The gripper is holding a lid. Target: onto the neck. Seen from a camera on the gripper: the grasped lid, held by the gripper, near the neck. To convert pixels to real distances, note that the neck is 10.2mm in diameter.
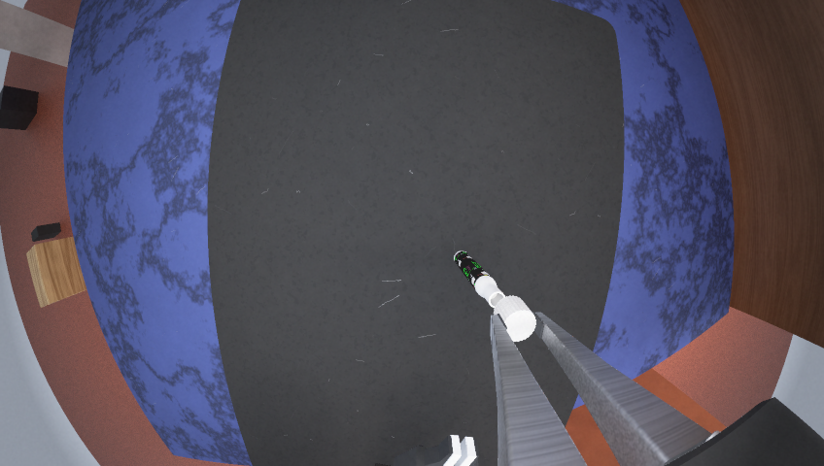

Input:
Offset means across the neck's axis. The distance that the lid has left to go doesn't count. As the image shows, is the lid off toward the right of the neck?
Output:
Yes
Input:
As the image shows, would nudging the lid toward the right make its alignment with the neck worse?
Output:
Yes
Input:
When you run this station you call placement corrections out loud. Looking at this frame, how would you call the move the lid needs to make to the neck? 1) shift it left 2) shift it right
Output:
1
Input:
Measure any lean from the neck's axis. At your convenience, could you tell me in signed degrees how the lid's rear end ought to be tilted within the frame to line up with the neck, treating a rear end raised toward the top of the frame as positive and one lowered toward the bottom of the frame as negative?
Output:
+4°
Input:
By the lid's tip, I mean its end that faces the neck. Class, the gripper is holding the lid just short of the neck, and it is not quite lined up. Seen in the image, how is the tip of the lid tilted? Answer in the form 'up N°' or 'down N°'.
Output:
up 4°
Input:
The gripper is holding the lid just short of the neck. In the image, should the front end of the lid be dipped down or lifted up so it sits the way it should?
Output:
down
